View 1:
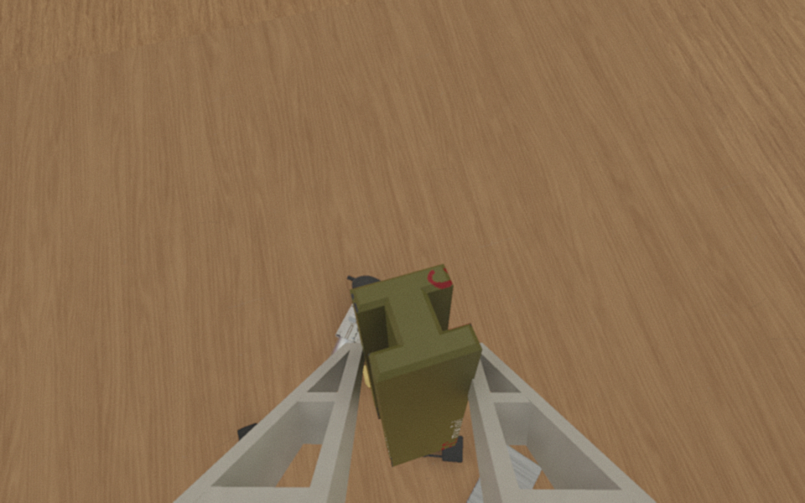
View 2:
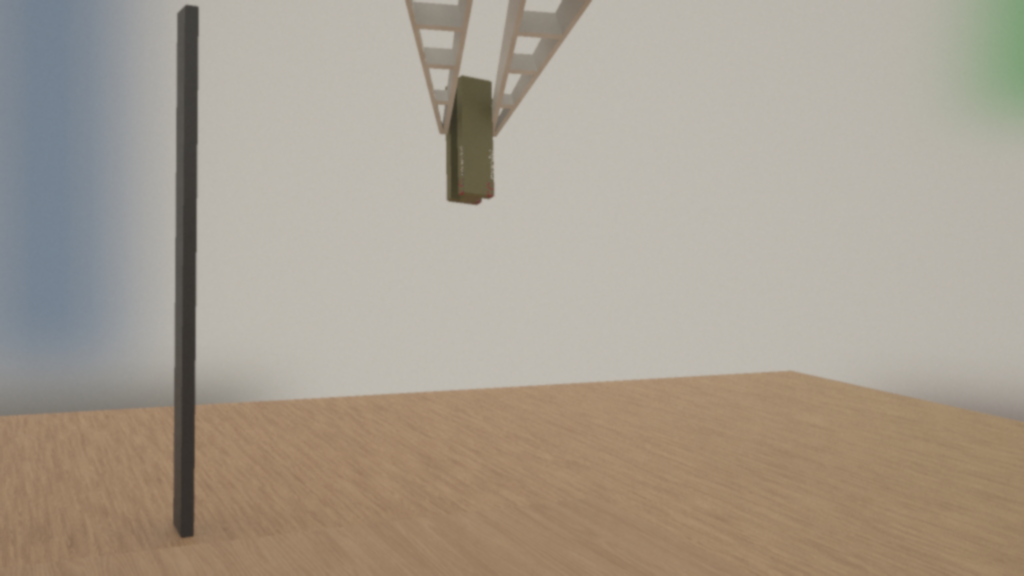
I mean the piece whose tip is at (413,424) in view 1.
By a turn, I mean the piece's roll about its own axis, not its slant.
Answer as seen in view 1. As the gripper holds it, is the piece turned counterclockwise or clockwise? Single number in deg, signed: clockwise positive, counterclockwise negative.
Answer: -18

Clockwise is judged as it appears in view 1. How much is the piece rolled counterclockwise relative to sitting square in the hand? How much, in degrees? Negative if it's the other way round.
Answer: 18

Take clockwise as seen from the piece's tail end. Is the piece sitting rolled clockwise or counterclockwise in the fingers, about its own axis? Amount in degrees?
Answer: counterclockwise, 18°

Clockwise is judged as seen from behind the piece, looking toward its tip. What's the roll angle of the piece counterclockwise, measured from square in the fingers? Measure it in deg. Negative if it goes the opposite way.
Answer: 18
